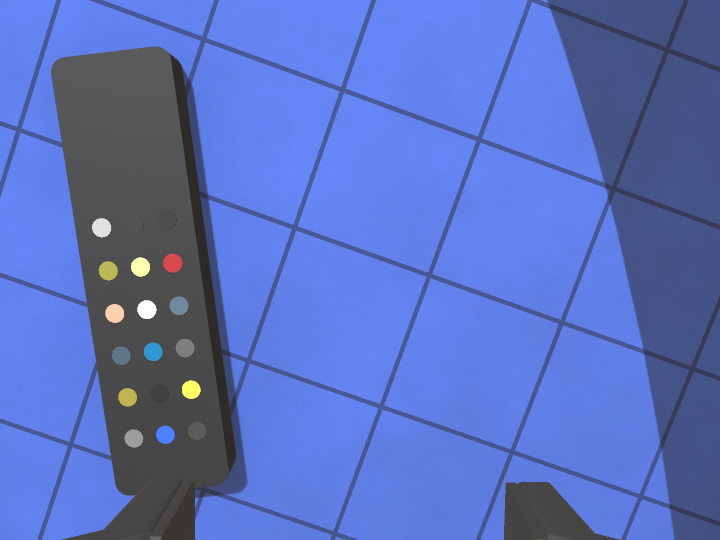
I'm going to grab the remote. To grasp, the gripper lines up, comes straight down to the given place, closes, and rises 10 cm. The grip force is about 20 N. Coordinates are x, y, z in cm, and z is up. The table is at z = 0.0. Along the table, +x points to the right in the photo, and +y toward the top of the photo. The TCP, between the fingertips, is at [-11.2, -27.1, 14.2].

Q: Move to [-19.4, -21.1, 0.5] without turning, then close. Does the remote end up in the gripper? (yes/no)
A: yes

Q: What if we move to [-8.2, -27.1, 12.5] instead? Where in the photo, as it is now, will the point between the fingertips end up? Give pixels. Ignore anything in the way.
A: [482, 486]

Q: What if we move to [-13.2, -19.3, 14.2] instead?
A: [246, 134]
